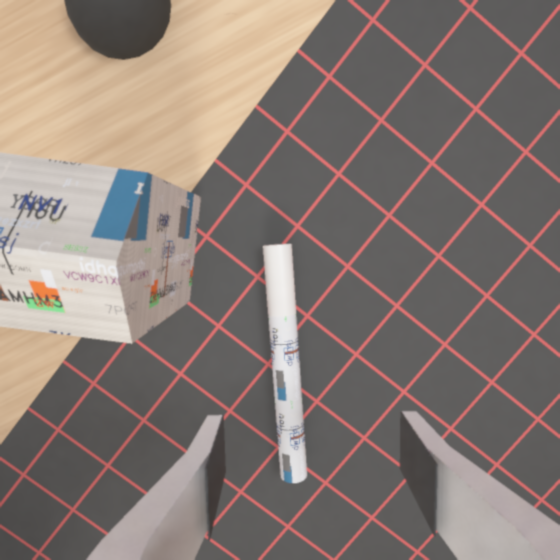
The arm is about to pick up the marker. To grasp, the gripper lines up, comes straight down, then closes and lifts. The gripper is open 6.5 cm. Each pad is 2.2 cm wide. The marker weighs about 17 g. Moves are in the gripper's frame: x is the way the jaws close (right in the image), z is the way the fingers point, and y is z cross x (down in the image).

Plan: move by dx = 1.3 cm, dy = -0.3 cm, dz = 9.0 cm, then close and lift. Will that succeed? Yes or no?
Yes

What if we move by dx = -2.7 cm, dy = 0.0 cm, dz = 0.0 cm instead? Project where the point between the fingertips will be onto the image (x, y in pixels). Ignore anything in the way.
(238, 443)

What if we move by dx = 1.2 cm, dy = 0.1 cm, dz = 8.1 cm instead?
(322, 371)

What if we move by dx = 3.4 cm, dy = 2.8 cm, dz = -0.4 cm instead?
(407, 518)

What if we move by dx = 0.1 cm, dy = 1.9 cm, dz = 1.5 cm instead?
(311, 466)

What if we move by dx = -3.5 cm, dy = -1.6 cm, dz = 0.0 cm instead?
(215, 401)

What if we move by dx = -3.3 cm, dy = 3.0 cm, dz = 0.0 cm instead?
(225, 518)

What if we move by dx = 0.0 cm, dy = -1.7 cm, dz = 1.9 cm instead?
(308, 380)
